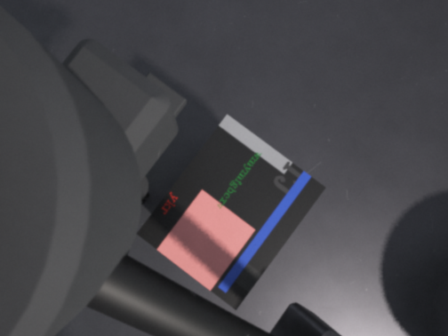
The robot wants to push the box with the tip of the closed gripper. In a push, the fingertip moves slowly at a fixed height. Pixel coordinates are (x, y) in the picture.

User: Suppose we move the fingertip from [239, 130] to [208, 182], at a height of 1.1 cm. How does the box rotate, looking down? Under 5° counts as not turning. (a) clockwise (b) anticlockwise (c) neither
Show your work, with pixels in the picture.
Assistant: In the picture, it goes mostly down.
The center of mass is at [224, 208].
The push's line passes left of the center of mass.
Pushing down, left of the center of mass, turns it counterclockwise.
Answer: b
